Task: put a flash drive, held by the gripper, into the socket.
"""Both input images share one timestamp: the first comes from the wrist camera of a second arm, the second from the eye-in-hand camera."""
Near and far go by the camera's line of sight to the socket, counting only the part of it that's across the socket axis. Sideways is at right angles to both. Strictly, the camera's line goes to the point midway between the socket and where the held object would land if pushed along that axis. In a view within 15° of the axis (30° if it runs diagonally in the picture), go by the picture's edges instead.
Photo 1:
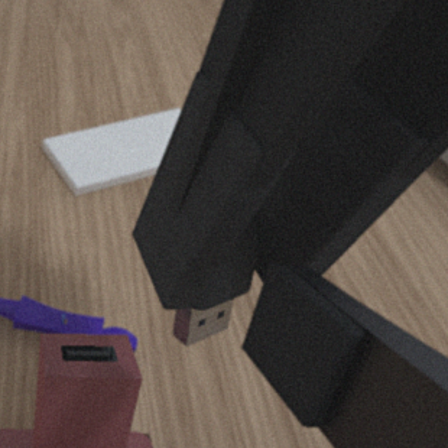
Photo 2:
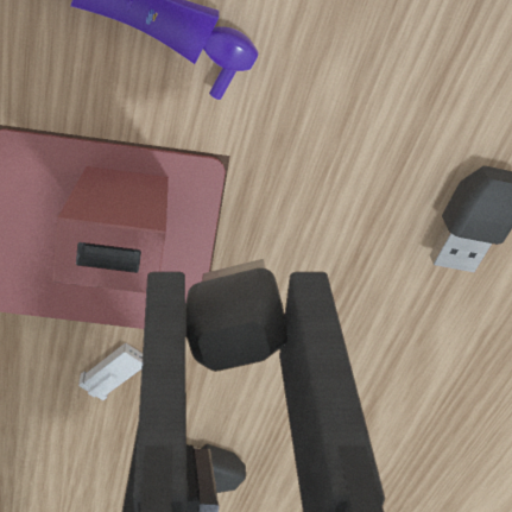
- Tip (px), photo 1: [199, 332]
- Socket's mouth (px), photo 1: [88, 353]
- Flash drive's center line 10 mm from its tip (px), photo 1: [206, 297]
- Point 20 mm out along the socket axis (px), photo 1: [99, 283]
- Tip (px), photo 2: [235, 276]
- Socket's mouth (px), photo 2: [108, 257]
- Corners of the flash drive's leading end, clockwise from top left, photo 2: [202, 273], [263, 257], [269, 279], [208, 294]
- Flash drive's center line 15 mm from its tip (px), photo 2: [235, 308]
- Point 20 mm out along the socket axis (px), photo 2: [97, 299]
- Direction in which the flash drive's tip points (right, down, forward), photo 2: [0.08, -0.31, 0.95]
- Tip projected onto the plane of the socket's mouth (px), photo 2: [233, 265]
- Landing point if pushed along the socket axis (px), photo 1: [194, 350]
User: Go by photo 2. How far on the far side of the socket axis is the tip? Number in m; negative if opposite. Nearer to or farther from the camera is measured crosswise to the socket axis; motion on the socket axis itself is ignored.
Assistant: 0.0013
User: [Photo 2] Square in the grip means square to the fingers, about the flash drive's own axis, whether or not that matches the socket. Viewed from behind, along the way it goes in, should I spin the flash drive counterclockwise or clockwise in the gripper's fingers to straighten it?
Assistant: clockwise
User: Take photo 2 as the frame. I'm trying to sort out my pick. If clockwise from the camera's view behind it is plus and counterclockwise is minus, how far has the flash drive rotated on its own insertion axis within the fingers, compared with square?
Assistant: -16.6°
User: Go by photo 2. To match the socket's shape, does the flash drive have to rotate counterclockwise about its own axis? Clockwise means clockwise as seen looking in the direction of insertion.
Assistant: No
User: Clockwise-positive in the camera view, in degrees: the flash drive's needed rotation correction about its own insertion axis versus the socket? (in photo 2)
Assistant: 24.5°
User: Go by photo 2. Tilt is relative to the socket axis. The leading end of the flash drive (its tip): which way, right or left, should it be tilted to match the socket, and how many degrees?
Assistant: Left, 5.4°
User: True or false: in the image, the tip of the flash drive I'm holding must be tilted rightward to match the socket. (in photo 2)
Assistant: False
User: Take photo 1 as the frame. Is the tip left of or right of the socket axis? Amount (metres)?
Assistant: Right, 0.0221 m
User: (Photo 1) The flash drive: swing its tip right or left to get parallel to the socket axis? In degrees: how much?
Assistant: Left, 5.1 degrees
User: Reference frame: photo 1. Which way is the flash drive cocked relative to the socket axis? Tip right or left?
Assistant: Right
